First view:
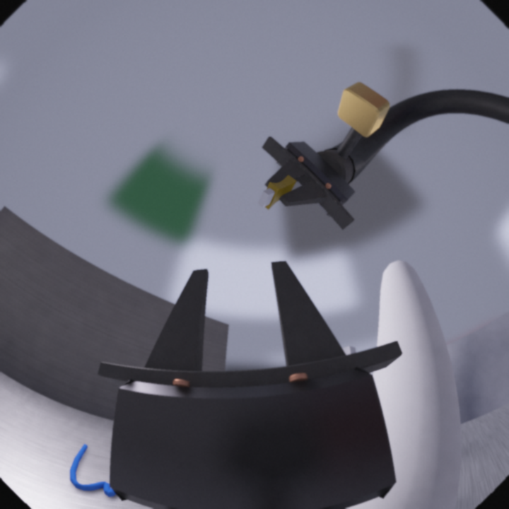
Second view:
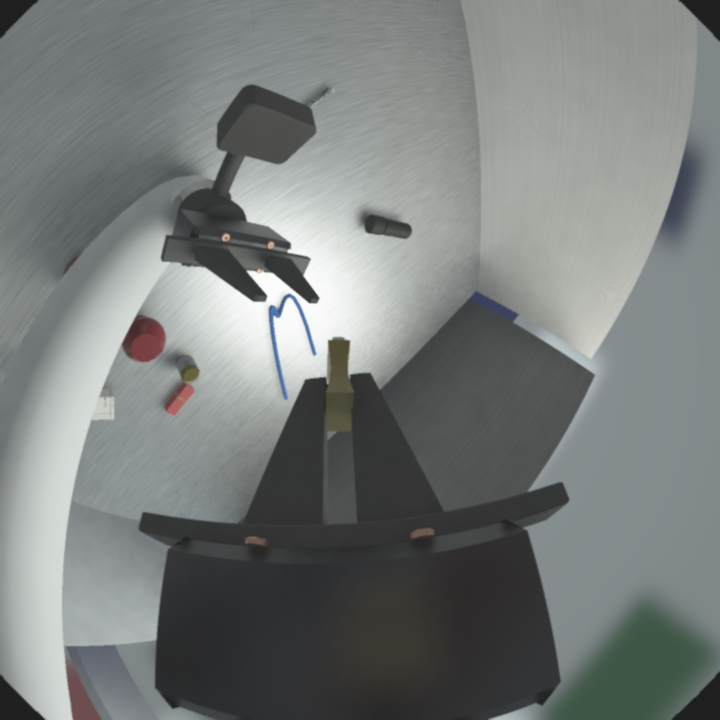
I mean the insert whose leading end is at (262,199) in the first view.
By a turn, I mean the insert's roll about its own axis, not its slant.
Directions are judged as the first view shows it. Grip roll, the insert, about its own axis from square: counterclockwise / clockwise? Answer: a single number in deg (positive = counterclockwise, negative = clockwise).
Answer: +10

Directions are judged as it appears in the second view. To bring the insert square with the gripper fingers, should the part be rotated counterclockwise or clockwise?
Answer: counterclockwise

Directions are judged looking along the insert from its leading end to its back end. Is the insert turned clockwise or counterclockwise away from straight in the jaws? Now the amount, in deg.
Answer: counterclockwise, 10°
